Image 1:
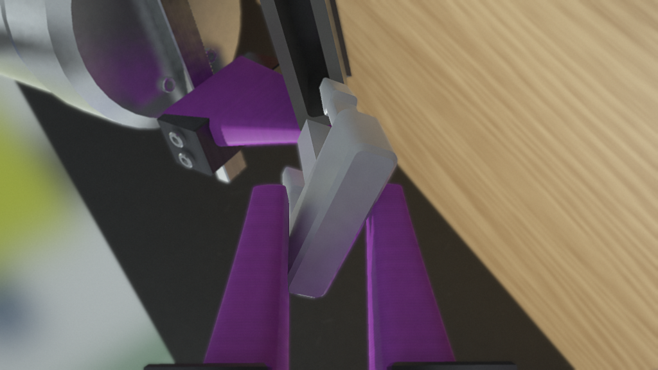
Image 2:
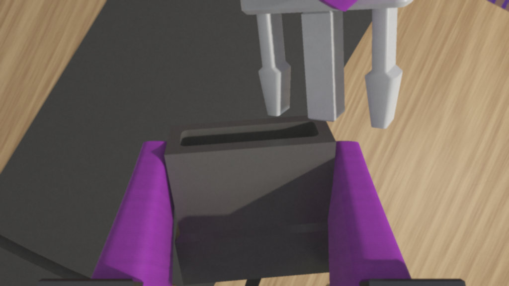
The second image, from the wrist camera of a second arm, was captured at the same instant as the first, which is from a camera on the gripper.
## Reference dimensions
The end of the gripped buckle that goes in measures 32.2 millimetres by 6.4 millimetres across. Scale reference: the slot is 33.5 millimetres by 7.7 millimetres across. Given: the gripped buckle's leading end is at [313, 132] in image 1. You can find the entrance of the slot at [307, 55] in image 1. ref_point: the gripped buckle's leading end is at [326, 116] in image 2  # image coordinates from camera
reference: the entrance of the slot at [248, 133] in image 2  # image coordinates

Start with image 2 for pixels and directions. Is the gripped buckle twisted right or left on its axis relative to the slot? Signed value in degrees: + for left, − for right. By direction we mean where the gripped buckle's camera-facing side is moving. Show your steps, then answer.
Across its leading end, its midline runs from [273, 110] to [390, 123]
Matched to the slot, that would run from [265, 124] to [388, 107]
So it's rolled about 37° left
Final answer: 37
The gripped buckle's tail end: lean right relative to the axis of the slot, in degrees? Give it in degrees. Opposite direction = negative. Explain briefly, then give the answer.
Leading end at [326, 116]
20 mm back along its center line: [322, 28]
If it were straight, that would be at [332, 30]
The difference has a component of 8.2 px left
At about 4.86 px/mm, that's 8.2 / 4.86 = 1.7 mm
Its tail end leans asin(1.7 / 20) = 5° that way, so its leading end points right
Final answer: -5
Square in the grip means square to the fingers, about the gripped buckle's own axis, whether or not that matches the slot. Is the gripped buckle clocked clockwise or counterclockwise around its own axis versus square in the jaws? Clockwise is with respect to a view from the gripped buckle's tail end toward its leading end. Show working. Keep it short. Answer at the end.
Across its leading end, its midline runs from [273, 110] to [390, 123]
Square in the fingers, that would run from [265, 119] to [392, 113]
So it's rolled about 23° clockwise
Final answer: Clockwise
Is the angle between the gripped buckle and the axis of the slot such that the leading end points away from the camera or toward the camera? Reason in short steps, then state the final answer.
Leading end at [326, 116]
20 mm back along its center line: [322, 28]
If it were straight, that would be at [332, 30]
The difference has a component of 3.2 px away from the camera
At about 1.43 px/mm, that's 3.2 / 1.43 = 2.2 mm
Its tail end leans asin(2.2 / 20) = 6° that way, so its leading end points toward the camera
Final answer: Toward
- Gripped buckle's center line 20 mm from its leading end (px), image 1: [323, 174]
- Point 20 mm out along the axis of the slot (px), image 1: [307, 96]
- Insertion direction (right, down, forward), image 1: [-0.03, -0.63, 0.78]
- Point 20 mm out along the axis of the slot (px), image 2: [244, 54]
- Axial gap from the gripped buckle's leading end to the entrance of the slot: 4.8 mm
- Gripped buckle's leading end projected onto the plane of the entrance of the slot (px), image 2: [325, 133]
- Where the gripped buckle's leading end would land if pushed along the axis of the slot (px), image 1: [313, 122]
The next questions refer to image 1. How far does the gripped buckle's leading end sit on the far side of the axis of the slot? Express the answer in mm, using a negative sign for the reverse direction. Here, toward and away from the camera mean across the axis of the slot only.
18.5
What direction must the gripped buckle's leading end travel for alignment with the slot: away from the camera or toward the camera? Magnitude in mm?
Toward, 18.5 mm
